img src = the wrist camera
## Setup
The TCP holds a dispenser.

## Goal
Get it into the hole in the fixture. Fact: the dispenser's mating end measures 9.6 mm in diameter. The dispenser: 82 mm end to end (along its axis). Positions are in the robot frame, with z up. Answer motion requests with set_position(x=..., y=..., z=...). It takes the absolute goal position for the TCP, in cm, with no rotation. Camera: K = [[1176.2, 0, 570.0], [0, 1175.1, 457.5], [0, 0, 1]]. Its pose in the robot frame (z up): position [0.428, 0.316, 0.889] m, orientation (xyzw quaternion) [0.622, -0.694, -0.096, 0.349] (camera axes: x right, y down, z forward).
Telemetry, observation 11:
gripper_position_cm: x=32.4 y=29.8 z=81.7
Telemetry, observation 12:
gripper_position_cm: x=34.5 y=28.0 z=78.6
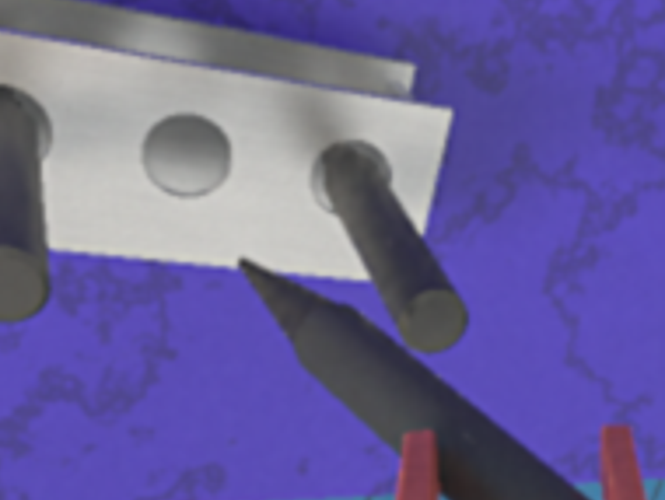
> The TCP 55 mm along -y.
set_position(x=34.5, y=22.5, z=78.6)

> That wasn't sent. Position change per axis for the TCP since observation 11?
x=2.1 y=-1.8 z=-3.1

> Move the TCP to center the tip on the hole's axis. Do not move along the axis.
set_position(x=34.7, y=28.3, z=78.6)
